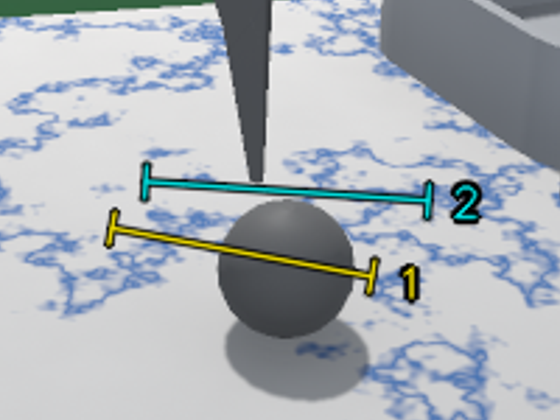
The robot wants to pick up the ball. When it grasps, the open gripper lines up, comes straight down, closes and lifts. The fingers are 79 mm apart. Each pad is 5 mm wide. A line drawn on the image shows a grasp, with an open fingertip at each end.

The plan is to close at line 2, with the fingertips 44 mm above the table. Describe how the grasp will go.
The fingers miss it, and close on air.
